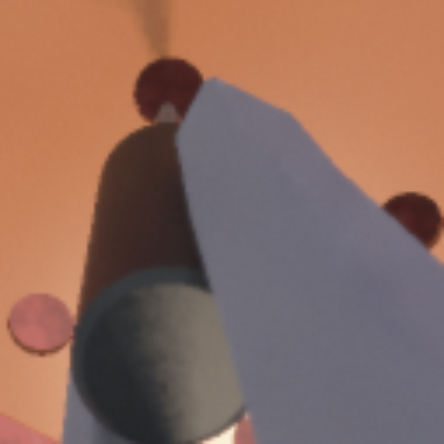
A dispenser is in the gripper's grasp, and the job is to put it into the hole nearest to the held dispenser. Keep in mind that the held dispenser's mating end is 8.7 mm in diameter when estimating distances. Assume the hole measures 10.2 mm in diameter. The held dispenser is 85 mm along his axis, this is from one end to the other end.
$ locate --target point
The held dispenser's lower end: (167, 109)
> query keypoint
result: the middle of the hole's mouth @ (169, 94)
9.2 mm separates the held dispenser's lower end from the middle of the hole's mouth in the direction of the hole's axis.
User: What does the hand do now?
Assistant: It's lined up and straight, so guide it straight in.

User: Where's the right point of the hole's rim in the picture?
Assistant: (206, 94)

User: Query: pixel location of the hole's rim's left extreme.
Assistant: (133, 93)

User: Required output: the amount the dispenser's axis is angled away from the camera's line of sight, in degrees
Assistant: 12

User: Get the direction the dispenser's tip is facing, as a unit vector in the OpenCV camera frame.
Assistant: [0.06, -0.43, 0.90]

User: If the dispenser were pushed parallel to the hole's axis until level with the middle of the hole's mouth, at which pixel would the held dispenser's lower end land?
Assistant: (167, 96)

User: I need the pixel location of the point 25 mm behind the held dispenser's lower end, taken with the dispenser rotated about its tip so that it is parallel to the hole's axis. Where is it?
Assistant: (168, 151)
